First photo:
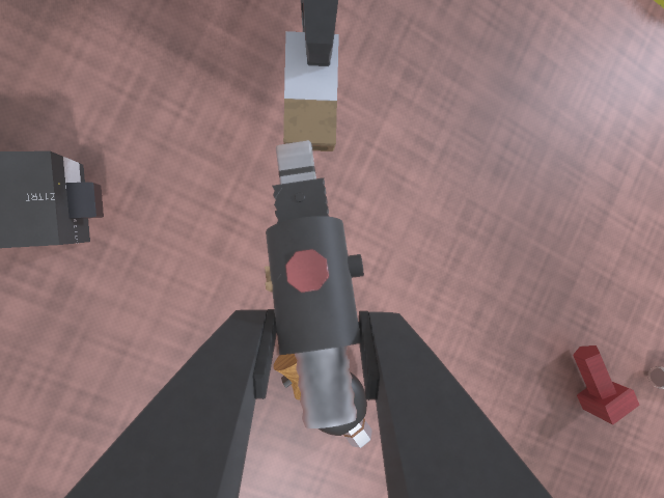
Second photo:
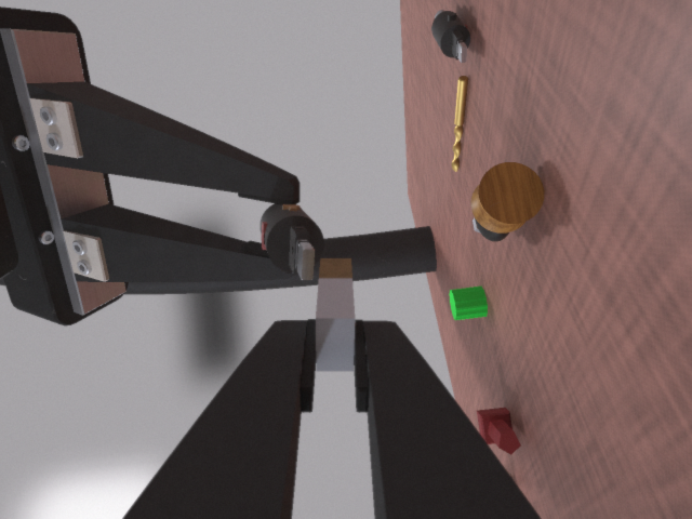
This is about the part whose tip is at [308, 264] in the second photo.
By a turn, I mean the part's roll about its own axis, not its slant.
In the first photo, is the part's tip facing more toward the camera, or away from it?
away
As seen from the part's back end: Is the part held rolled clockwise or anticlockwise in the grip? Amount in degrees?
4° anticlockwise
